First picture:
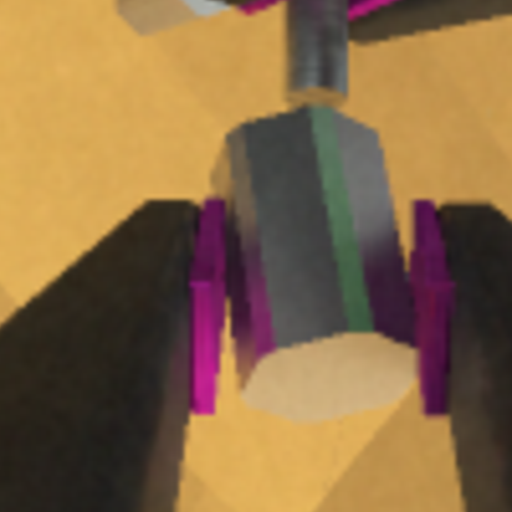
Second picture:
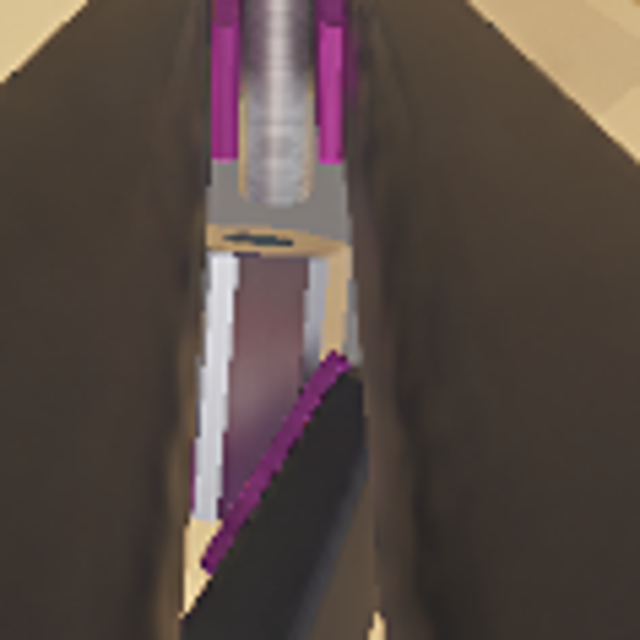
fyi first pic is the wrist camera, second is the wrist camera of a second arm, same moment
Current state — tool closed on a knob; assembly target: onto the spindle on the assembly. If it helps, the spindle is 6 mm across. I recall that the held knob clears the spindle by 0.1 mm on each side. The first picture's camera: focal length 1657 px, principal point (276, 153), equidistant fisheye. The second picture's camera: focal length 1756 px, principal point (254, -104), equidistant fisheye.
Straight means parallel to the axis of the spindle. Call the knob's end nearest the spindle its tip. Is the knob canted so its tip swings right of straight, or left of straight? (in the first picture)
Left

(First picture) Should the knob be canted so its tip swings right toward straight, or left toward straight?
Right

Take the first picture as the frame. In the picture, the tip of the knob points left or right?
left

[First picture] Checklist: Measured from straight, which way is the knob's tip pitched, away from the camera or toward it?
The tip is pitched 17° away from the camera.

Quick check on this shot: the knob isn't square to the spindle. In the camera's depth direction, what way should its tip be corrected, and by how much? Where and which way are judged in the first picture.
Toward the camera, 17°

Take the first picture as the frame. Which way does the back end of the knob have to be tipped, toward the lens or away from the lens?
Away from the lens

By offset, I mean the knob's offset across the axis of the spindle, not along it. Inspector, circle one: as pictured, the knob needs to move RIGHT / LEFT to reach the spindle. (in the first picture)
Right

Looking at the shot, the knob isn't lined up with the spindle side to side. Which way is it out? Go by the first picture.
Left

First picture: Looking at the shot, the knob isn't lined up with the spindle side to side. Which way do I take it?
Right
